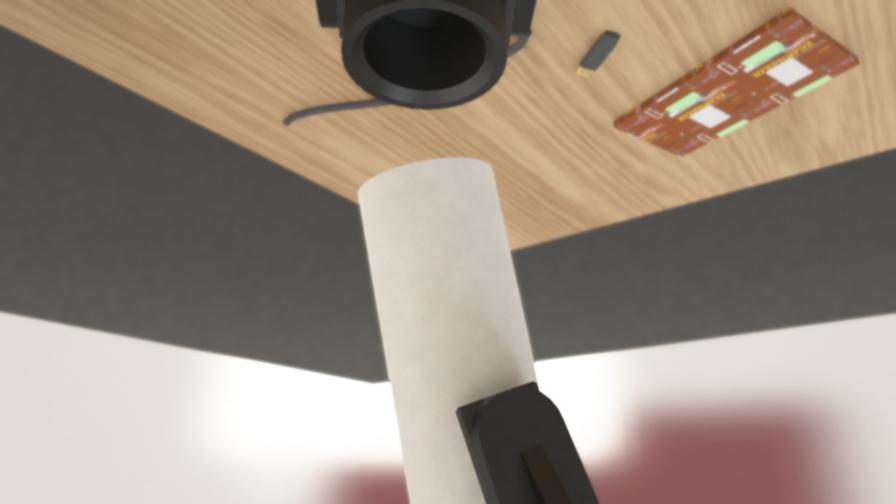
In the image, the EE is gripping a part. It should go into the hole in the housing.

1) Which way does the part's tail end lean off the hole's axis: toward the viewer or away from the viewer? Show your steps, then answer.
If it were straight, the part would be seen about 62° from end-on
It's seen about 72° from end-on
Its tail end leans 72 - 62 = 10° away from the viewer, so its tip points toward the viewer
=> Away

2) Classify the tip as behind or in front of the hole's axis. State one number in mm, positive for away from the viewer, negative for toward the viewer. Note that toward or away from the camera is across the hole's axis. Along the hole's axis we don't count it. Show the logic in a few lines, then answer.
Tip at (425, 184), hole at (424, 61)
Gap along the axis ≈ 27.6 mm
Pushed straight in, it lands at (428, 53)
Its miss has a component of 8.1 px toward the viewer
Scale that way ≈ 3.5 px/mm
Offset = 8.1 / 3.5 = 2.3 mm
=> -2.3

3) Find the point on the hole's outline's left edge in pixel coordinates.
(362, 59)

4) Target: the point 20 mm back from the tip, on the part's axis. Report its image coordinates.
(447, 298)

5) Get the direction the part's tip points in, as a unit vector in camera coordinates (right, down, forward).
[-0.19, -0.96, 0.19]

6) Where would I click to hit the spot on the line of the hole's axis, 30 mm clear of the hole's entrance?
(421, 202)

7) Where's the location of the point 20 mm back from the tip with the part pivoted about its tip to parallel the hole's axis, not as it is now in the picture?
(423, 295)
